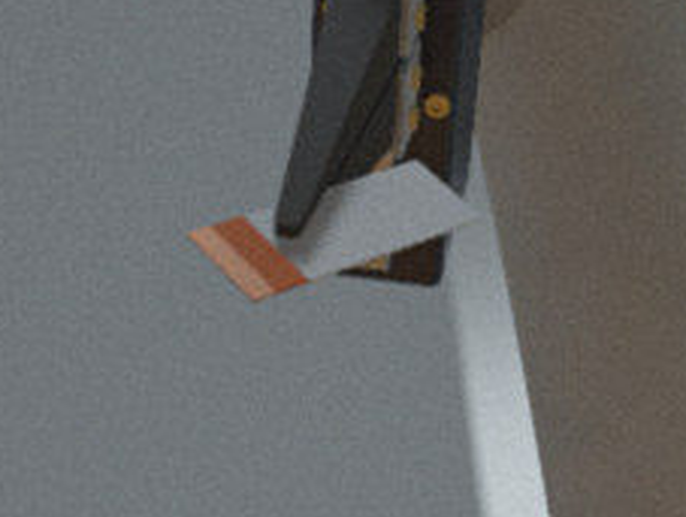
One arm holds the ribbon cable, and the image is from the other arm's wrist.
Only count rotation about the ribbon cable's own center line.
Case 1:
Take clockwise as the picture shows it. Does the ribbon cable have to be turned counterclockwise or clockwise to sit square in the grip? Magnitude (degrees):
counterclockwise, 12.2 degrees

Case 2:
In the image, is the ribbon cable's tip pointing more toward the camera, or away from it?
toward

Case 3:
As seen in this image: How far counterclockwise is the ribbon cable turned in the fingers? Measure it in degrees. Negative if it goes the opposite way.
-12.2

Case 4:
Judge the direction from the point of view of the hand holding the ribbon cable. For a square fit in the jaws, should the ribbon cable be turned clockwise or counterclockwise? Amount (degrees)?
clockwise, 12.2 degrees
